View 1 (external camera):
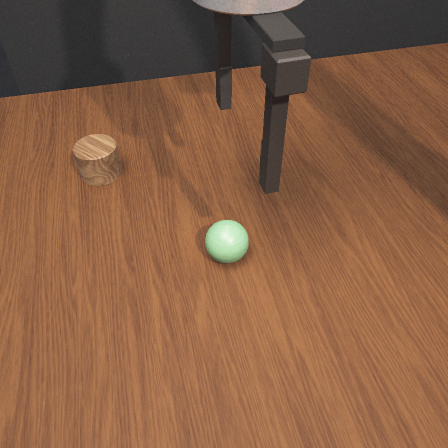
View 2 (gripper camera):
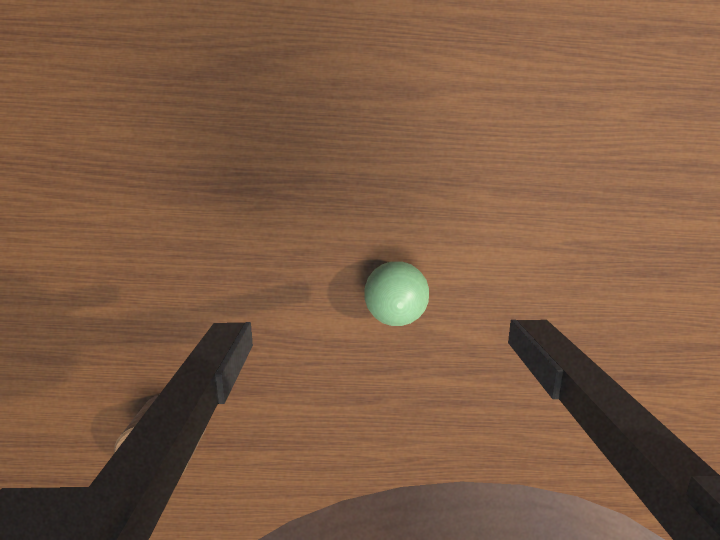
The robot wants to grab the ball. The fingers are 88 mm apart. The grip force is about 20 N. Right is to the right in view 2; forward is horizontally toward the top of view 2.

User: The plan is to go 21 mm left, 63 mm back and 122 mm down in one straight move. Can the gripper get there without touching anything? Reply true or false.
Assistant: false
